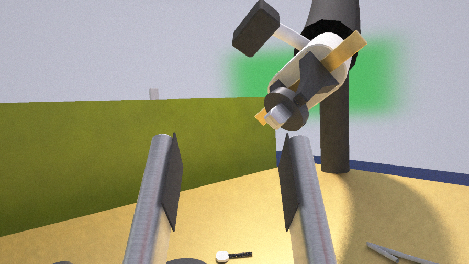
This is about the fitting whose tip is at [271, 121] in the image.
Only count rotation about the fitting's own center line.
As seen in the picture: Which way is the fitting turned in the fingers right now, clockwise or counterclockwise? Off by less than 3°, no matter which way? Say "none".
Counterclockwise
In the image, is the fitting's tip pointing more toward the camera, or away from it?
Toward
